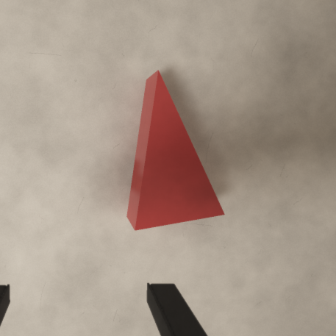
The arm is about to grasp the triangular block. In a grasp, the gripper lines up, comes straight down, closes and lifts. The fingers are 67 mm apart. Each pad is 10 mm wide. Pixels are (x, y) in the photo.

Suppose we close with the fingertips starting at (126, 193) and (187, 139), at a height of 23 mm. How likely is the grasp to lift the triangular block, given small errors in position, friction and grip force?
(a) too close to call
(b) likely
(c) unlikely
a
